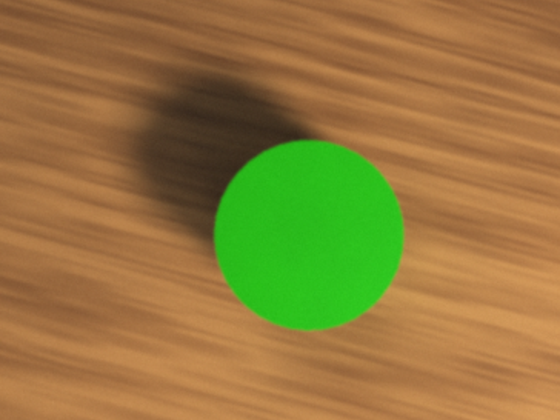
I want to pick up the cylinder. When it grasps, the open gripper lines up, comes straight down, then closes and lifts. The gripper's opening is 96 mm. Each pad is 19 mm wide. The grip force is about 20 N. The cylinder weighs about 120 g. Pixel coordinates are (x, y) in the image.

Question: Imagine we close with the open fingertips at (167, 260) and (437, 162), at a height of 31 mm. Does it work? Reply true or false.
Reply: true
